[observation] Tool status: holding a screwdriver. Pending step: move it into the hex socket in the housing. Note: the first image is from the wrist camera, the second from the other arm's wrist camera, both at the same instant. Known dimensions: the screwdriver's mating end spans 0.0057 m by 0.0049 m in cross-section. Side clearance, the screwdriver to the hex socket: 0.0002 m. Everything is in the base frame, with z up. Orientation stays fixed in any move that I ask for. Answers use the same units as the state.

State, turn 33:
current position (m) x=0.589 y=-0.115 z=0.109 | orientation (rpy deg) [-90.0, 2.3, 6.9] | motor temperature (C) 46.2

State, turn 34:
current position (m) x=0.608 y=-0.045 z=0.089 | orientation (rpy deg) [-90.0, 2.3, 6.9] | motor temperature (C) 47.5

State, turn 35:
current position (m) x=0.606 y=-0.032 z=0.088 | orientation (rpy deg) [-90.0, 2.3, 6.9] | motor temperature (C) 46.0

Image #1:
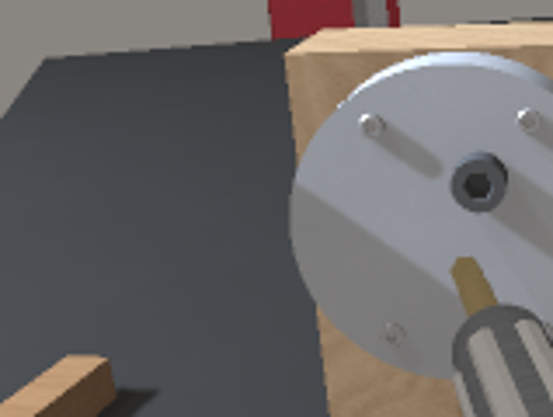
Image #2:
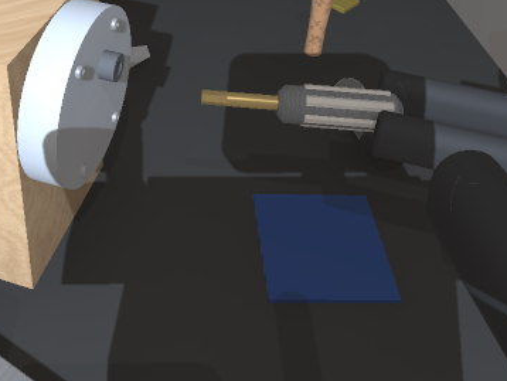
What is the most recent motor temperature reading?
46.0 C
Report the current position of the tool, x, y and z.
x=0.606 y=-0.032 z=0.088
